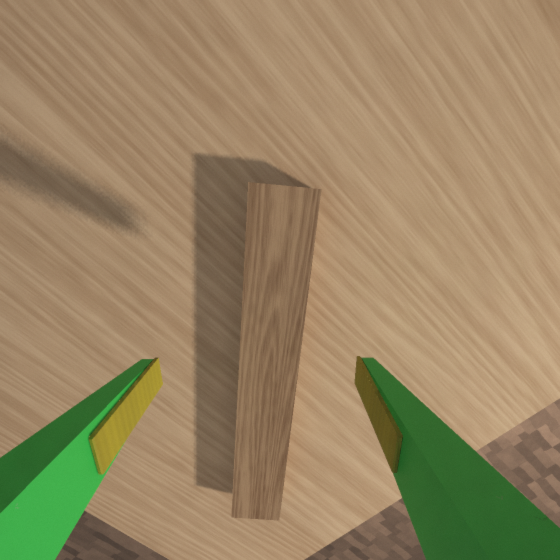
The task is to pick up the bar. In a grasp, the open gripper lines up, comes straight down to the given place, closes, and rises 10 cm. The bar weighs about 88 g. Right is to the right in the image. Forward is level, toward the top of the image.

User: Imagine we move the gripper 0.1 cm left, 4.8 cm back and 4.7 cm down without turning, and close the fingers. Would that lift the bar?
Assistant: Yes.

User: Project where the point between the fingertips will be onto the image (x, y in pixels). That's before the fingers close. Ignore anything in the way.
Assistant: [264, 387]
